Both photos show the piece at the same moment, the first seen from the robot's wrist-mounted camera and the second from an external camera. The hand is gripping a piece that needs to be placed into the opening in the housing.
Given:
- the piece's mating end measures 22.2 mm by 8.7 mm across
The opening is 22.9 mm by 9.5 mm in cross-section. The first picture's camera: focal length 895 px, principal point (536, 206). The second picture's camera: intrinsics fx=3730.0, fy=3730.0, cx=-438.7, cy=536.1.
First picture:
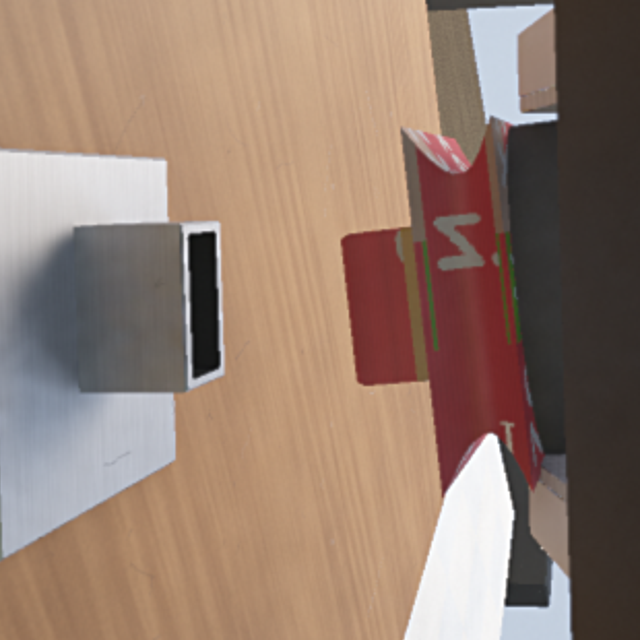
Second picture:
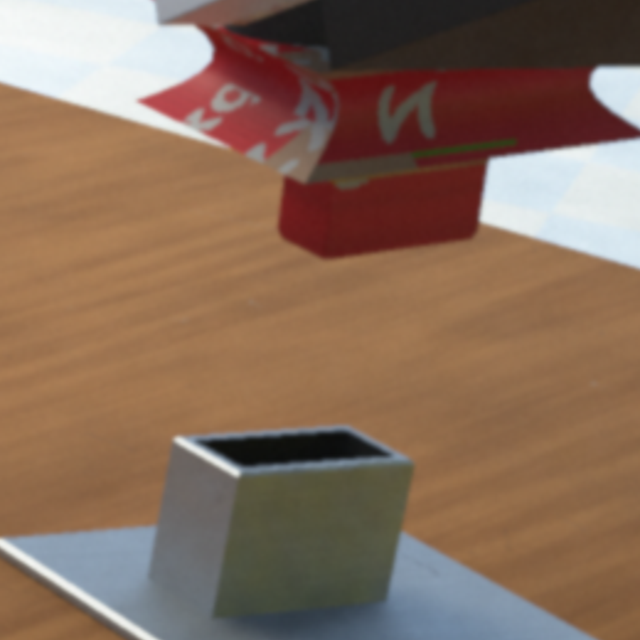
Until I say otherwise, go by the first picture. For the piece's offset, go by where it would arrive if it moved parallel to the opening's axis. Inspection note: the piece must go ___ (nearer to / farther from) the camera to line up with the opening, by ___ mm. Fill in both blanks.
Farther from, 7 mm
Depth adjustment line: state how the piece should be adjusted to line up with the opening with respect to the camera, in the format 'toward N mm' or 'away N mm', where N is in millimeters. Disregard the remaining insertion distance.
away 7 mm
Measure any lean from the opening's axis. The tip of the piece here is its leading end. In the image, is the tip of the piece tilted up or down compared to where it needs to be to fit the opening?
down
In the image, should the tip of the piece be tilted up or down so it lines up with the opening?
up
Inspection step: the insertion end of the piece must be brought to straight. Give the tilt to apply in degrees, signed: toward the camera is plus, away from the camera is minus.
2°
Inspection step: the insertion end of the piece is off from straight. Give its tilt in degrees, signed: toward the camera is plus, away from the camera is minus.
-2°
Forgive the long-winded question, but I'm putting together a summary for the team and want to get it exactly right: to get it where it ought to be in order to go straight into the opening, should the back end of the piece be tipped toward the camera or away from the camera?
Away
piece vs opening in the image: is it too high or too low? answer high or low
low
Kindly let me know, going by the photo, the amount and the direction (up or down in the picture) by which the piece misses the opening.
Down, 1 mm
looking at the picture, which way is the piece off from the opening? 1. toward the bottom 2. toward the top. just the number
1
